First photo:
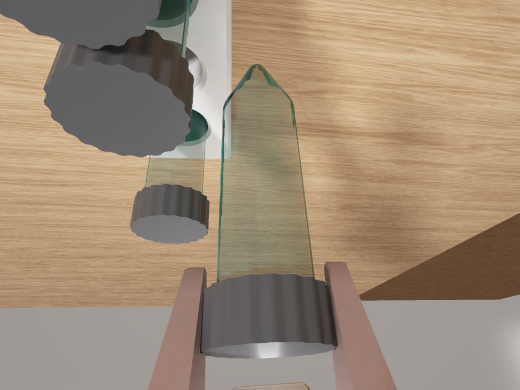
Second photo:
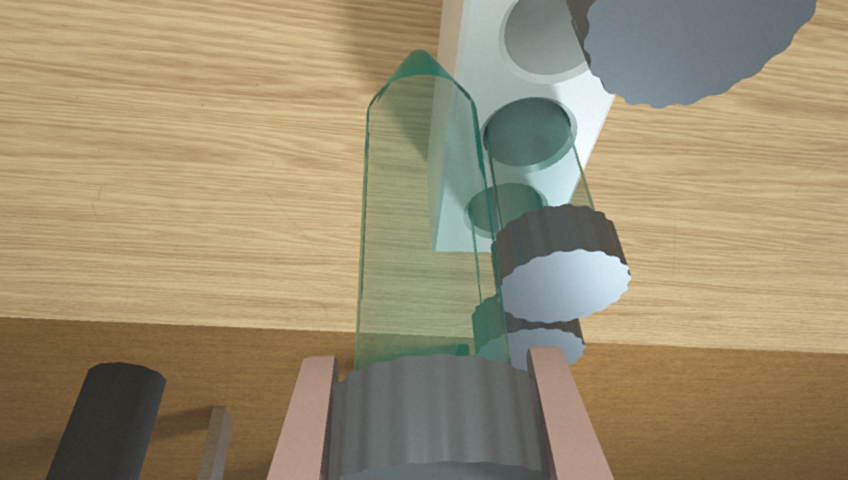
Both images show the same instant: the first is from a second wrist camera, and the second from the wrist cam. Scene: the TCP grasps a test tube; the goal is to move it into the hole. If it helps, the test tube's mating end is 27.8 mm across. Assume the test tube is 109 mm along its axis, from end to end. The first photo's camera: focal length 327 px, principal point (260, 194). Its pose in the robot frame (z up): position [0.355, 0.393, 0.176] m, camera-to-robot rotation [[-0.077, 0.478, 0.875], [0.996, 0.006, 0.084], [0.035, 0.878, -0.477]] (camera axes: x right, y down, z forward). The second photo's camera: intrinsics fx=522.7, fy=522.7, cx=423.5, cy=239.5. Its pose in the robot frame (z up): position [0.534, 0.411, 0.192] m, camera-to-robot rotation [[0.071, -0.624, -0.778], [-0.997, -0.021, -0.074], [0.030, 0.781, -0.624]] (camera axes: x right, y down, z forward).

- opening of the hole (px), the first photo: (169, 71)
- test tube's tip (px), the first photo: (256, 70)
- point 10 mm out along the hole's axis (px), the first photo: (167, 88)
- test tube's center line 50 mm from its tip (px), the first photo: (260, 164)
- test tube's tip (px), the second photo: (419, 60)
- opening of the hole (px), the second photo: (557, 33)
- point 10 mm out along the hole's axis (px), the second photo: (564, 53)
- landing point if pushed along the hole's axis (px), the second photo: (418, 49)
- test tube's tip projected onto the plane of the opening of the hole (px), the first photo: (256, 62)
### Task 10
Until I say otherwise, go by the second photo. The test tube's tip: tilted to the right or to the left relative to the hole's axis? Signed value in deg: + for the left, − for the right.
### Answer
-1
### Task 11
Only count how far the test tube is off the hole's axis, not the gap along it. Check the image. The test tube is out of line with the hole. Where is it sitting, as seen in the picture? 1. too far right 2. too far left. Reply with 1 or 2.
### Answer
2
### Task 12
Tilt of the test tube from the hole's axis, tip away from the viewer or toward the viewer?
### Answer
toward
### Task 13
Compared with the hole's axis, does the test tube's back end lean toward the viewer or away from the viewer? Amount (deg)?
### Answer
away, 3 degrees
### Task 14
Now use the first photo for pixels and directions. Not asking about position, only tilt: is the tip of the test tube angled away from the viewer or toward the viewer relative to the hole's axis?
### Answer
away
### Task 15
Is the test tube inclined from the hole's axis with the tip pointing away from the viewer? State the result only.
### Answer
yes
